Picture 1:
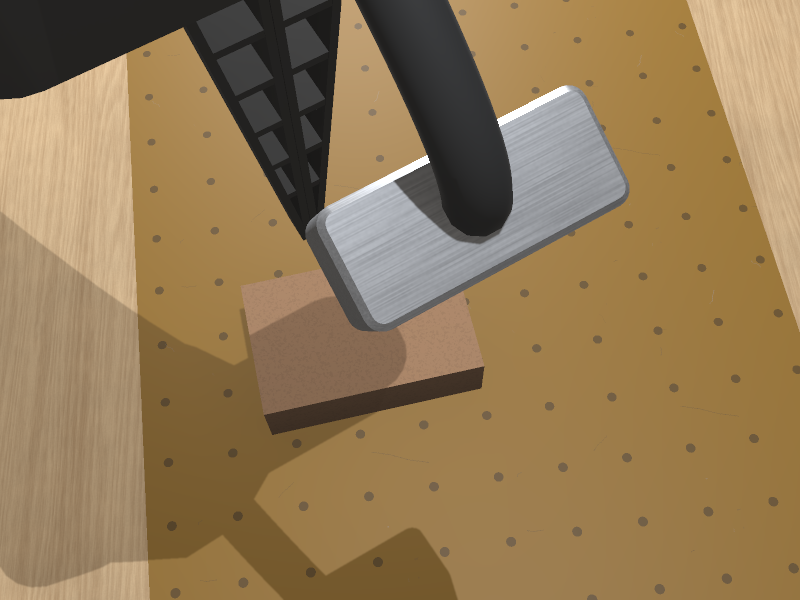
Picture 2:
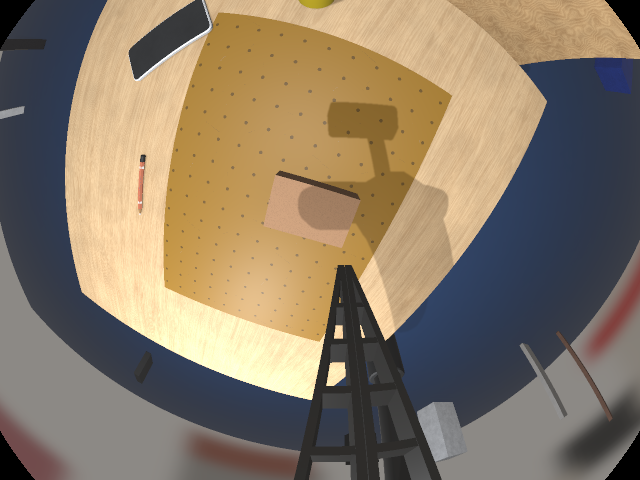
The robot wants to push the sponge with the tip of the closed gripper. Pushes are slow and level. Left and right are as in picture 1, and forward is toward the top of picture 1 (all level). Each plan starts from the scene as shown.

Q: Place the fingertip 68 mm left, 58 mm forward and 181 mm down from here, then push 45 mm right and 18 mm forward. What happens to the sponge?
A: It slides, and turns clockwise by about 20° (seen from above).

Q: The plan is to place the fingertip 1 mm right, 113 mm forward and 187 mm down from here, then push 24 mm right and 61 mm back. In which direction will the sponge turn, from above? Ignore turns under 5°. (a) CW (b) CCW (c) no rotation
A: a

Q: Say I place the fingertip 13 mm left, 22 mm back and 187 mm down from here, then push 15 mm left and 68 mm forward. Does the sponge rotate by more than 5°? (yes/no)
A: yes

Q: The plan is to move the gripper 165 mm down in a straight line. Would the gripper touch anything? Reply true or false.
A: false

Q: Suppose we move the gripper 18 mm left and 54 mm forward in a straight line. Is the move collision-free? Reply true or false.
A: true

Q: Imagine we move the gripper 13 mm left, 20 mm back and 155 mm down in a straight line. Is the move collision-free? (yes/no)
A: yes

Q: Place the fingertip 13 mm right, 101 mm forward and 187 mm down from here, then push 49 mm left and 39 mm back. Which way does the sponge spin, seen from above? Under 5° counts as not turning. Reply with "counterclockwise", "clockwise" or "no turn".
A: counterclockwise

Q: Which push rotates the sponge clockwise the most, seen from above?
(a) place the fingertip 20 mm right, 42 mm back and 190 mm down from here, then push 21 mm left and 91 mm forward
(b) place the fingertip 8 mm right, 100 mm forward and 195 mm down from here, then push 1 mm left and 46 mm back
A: (a)

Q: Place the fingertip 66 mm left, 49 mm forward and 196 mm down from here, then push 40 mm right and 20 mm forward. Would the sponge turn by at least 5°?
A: Yes.

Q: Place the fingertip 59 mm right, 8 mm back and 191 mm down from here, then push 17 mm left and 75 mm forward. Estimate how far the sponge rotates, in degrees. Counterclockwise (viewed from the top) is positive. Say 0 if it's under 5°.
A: 39

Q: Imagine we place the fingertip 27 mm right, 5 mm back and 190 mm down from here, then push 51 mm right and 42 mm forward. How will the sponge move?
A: It slides, and turns counterclockwise by about 10° (seen from above).

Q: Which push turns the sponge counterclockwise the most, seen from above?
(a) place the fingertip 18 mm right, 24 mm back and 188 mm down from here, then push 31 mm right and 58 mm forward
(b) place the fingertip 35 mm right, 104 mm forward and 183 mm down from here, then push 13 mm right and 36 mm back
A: (a)
